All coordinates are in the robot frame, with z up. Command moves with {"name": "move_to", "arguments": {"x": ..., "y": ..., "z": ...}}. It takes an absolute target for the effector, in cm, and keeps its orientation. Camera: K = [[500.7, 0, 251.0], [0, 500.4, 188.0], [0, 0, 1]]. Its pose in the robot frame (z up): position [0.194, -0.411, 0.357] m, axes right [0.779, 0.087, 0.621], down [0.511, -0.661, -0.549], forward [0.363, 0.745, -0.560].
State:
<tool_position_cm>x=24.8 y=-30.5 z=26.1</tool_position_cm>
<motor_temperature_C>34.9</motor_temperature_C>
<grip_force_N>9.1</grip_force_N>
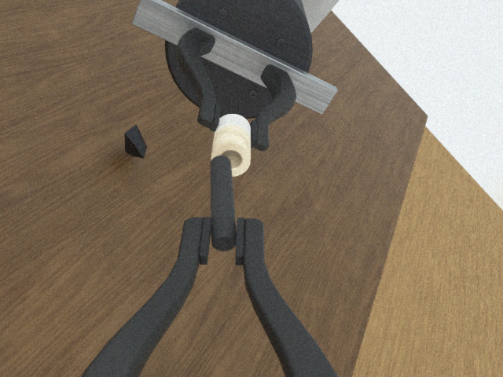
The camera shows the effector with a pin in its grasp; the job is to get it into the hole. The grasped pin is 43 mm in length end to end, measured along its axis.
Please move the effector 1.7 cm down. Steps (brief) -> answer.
Now at x=24.8 y=-30.5 z=26.1
Move by x=0.0 y=0.0 z=-1.7
x: 24.8 + 0.0 = 24.8
y: -30.5 + 0.0 = -30.5
z: 26.1 - 1.7 = 24.4
Final answer: {"name": "move_to", "arguments": {"x": 24.8, "y": -30.5, "z": 24.4}}

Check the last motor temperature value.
34.9 C
